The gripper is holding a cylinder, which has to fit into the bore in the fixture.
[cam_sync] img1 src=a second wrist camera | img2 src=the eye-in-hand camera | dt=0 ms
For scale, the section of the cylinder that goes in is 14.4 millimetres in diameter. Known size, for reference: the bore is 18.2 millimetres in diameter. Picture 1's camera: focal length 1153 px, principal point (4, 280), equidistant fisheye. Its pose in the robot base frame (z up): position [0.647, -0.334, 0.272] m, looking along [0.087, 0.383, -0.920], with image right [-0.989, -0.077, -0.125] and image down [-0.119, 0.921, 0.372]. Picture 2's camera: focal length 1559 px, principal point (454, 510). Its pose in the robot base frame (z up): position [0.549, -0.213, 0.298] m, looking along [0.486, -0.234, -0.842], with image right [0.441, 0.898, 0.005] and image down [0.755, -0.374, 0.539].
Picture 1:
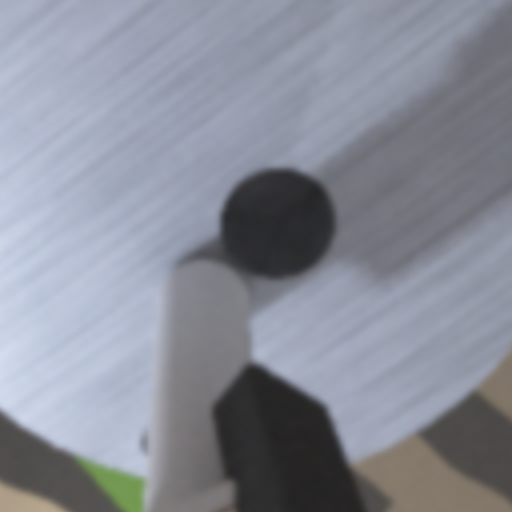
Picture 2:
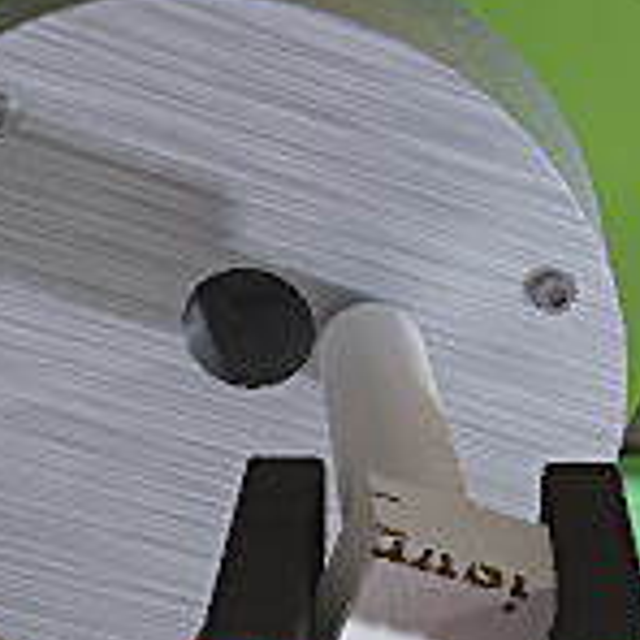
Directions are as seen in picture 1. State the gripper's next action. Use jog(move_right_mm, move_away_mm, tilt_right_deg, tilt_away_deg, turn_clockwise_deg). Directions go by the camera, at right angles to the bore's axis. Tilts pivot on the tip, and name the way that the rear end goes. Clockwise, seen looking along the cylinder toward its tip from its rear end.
jog(13.7, -9.7, 3, -8, 0)
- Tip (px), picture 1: (202, 300)
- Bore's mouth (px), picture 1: (278, 224)
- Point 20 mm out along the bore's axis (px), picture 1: (292, 272)
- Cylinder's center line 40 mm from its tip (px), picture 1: (203, 463)
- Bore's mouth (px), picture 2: (248, 329)
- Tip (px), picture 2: (370, 352)
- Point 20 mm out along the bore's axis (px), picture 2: (231, 399)
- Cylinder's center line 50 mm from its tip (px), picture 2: (411, 534)
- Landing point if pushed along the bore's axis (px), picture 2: (370, 348)
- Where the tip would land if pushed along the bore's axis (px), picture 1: (202, 297)
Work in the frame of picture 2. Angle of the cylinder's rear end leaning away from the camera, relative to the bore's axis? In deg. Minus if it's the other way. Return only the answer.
-5
